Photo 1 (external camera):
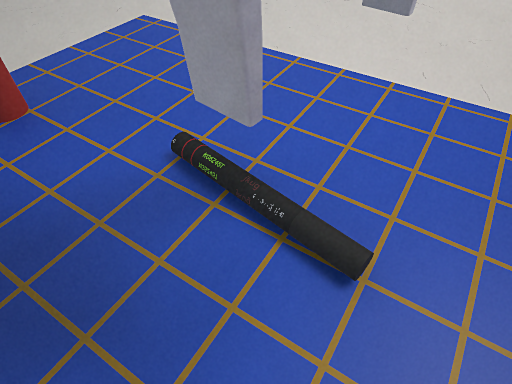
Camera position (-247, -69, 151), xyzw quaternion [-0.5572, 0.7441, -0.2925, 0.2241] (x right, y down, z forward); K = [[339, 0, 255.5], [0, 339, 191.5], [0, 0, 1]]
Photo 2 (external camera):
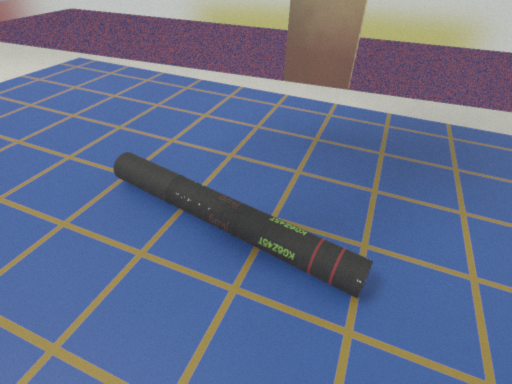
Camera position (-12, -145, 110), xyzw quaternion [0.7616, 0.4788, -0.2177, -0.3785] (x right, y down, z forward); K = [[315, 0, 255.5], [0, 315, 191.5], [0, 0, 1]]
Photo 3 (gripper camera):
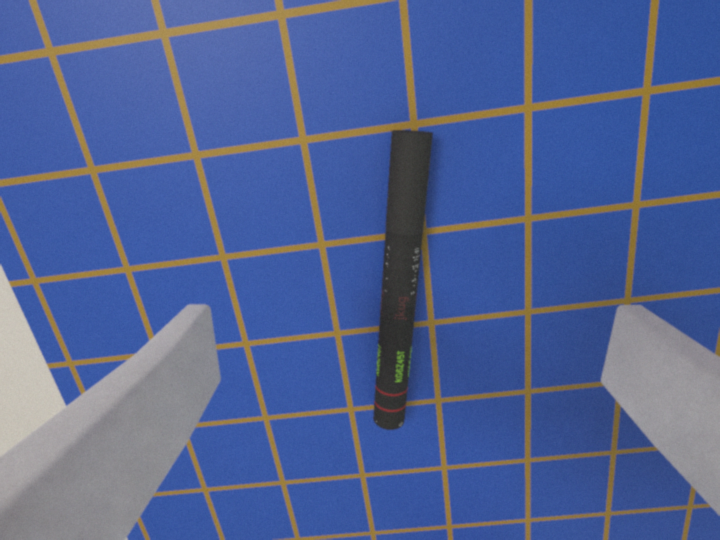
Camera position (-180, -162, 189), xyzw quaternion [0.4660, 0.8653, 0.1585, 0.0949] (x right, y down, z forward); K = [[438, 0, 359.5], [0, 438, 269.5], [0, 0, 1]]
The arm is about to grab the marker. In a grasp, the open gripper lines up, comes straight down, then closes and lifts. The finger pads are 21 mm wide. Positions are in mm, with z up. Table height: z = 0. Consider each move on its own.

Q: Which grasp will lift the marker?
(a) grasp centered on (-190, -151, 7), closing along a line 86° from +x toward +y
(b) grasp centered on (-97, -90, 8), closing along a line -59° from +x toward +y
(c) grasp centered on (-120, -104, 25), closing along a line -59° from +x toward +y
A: (b)

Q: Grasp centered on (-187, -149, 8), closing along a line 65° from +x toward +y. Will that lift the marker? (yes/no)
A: no
